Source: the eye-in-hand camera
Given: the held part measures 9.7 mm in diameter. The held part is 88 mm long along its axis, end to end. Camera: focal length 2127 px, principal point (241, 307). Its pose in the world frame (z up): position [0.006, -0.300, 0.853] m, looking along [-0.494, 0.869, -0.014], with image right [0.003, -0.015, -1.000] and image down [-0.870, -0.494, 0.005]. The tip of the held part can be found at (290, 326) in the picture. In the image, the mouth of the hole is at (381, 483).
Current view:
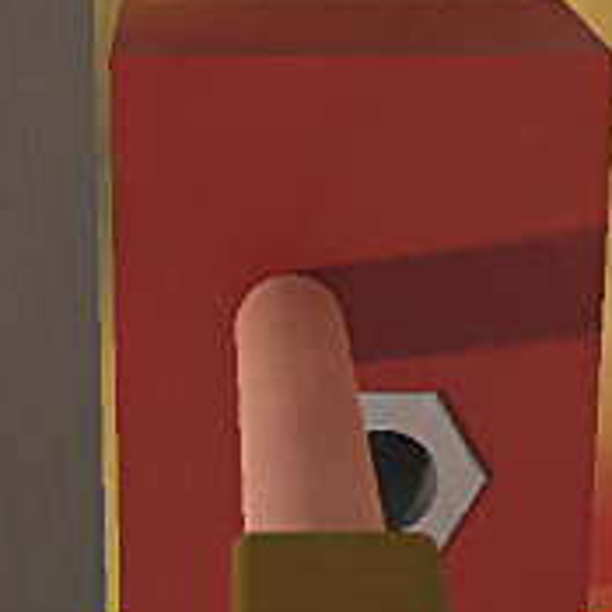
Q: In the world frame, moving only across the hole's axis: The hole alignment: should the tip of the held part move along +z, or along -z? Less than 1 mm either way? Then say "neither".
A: -z
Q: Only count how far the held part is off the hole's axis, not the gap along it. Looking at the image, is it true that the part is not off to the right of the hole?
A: Yes
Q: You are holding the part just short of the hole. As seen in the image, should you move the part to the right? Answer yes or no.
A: Yes
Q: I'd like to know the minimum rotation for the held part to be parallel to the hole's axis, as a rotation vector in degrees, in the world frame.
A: [0, 0, 0]
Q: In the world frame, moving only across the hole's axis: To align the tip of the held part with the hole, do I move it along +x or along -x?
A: -x
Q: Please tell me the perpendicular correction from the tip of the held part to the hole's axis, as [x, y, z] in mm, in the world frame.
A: [-15.0, -3.2, -8.6]
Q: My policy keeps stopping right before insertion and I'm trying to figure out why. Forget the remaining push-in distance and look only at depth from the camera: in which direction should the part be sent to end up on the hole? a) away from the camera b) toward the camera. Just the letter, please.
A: a
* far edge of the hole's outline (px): (389, 534)
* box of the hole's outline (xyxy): [324, 430, 437, 535]
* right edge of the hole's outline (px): (437, 473)
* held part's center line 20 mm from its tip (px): (299, 402)
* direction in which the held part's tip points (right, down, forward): [-0.02, -0.30, 0.95]
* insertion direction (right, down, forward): [-0.02, -0.30, 0.95]
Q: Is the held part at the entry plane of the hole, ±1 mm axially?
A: yes
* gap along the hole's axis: 0.1 mm
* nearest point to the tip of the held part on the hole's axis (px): (381, 483)
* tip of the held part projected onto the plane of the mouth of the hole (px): (289, 326)
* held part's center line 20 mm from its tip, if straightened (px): (299, 402)
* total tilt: 0°
